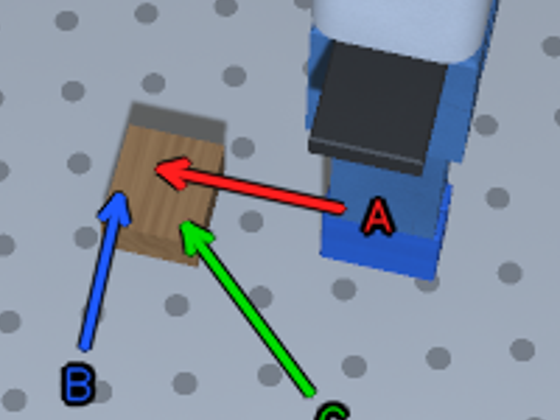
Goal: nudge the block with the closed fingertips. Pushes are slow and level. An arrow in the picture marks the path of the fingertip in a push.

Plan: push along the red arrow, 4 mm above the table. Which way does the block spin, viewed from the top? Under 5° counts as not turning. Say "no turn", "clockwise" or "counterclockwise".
counterclockwise
